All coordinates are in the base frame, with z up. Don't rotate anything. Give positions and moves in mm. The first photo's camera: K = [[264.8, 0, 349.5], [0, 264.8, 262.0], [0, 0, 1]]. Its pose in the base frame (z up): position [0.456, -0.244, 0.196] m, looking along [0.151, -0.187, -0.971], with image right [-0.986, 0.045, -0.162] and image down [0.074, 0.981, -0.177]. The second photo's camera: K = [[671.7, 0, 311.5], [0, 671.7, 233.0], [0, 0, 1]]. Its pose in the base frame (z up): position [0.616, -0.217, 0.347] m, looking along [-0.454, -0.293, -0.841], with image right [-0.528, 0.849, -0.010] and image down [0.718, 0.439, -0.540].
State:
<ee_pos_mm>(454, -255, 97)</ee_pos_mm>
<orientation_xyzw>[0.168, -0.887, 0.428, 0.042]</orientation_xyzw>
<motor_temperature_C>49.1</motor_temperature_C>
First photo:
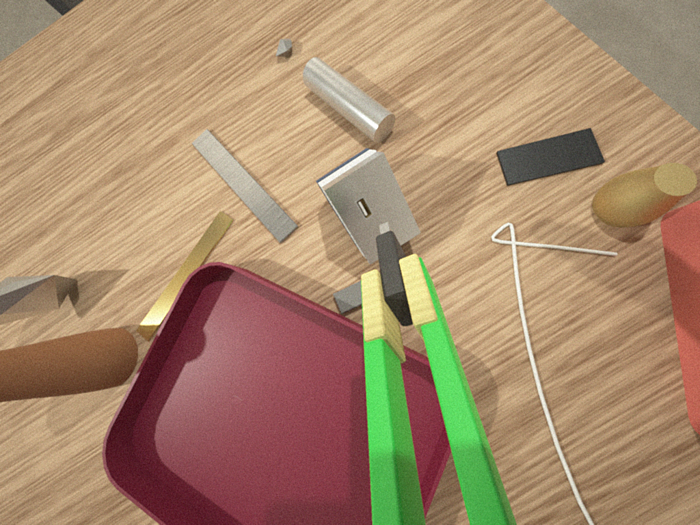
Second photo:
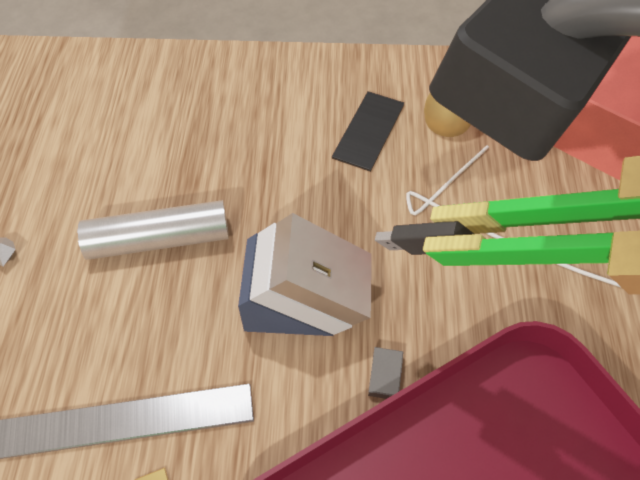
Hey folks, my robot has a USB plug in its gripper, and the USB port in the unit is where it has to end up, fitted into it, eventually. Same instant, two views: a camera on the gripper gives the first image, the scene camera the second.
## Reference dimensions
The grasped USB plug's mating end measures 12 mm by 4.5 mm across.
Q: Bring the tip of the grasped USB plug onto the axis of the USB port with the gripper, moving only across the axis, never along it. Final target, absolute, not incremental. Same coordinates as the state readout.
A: (454, -257, 98)
